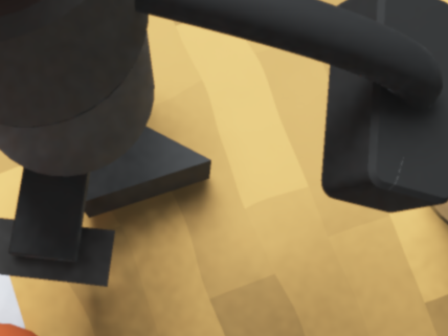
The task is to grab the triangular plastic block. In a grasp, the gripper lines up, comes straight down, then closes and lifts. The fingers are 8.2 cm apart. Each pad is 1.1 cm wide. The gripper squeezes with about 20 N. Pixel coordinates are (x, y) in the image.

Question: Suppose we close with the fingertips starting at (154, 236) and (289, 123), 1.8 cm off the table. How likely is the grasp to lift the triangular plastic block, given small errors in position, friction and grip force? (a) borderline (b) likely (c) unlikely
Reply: c
